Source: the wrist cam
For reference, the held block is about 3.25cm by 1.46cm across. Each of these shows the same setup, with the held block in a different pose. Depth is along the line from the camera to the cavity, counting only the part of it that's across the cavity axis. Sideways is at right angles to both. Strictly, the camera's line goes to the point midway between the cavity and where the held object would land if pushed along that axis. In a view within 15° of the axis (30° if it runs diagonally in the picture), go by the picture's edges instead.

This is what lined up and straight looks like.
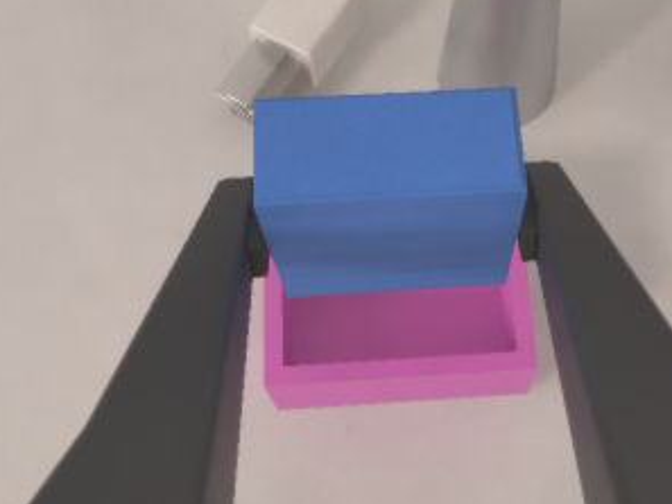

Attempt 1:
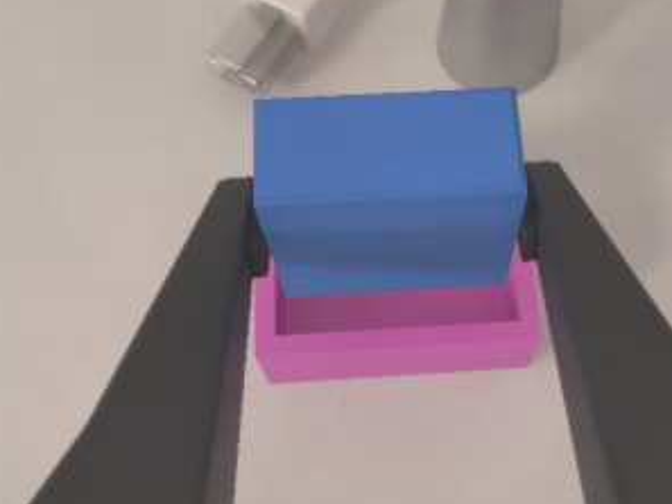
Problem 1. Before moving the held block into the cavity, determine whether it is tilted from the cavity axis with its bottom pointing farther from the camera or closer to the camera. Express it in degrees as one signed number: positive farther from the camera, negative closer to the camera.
0
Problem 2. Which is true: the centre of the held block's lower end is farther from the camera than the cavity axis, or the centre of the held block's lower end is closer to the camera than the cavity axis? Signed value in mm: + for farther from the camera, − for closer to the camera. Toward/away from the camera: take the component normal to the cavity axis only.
-2.7
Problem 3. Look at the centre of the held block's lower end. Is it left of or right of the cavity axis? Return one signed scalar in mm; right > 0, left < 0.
+0.1
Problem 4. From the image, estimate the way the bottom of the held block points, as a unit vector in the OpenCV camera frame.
[-0.03, 0.39, 0.92]

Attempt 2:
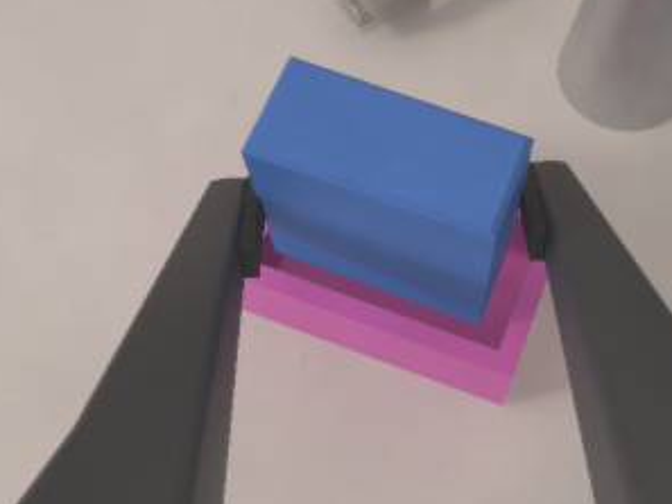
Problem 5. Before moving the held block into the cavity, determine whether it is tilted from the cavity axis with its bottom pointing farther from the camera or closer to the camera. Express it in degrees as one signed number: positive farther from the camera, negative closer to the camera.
0
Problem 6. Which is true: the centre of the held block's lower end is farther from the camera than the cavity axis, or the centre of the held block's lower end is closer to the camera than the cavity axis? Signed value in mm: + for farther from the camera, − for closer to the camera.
-1.5
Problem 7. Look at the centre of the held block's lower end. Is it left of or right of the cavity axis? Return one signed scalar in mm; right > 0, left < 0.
-0.9
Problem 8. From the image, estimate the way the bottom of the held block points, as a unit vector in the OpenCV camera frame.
[-0.03, 0.39, 0.92]

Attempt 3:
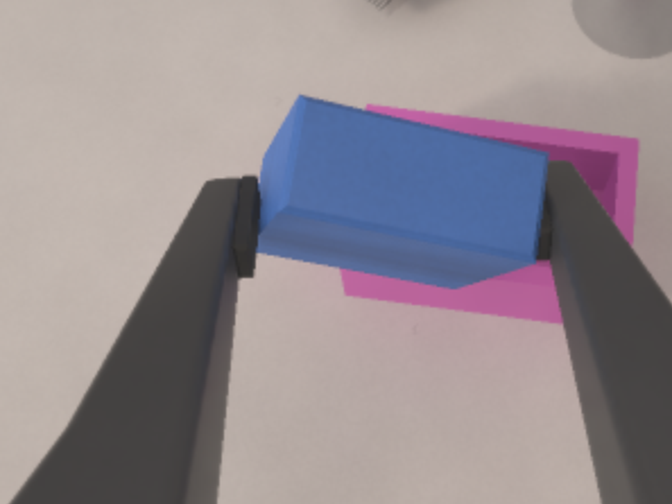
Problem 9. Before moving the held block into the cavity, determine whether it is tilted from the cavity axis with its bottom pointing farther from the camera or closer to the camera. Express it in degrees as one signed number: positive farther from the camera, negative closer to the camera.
+13
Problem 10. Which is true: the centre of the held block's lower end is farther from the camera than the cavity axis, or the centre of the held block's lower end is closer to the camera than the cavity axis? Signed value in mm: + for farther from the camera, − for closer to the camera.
-8.0
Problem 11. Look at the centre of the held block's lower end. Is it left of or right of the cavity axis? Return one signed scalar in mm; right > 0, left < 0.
-20.9
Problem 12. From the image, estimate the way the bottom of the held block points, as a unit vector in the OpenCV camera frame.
[-0.31, 0.16, 0.94]

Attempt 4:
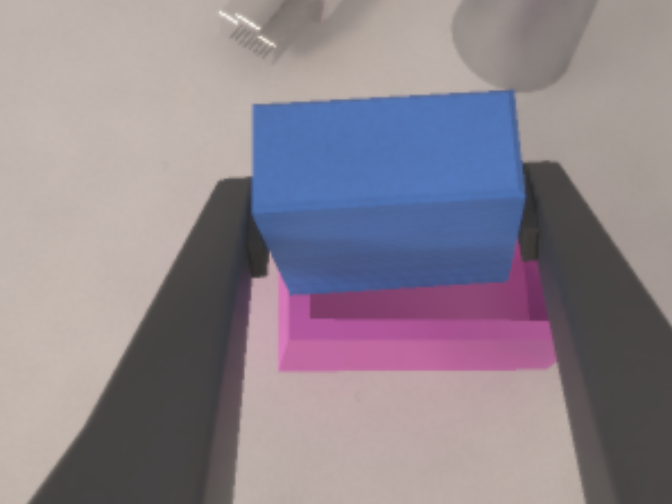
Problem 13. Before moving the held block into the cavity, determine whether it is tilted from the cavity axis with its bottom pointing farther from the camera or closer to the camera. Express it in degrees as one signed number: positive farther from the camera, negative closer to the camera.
+8
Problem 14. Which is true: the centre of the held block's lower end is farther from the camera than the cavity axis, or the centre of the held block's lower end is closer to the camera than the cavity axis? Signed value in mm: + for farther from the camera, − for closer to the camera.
-3.7
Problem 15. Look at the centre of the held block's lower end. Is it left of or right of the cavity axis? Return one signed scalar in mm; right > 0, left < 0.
-5.8
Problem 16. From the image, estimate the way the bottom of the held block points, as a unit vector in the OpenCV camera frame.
[-0.01, 0.36, 0.93]

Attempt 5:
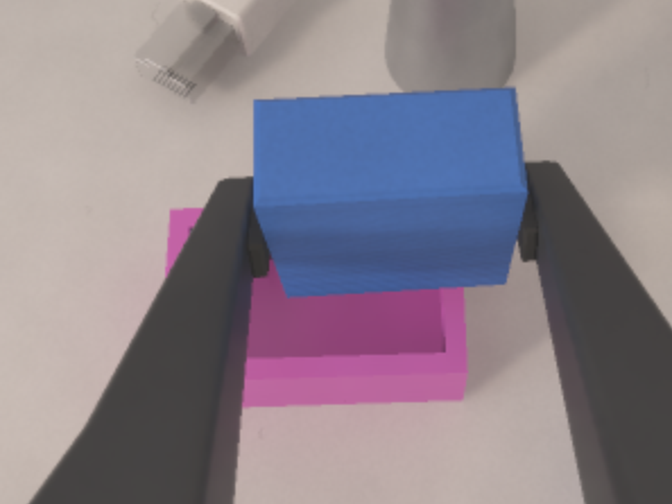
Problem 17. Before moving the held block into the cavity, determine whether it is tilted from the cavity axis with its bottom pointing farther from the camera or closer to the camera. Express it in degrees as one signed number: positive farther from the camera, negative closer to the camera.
0
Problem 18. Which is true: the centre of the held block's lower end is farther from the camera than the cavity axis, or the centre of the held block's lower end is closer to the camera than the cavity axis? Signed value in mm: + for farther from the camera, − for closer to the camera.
+2.4
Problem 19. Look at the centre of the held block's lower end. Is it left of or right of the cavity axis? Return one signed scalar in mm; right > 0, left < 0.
+13.0
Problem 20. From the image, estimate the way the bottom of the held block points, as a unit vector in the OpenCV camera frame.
[-0.03, 0.39, 0.92]
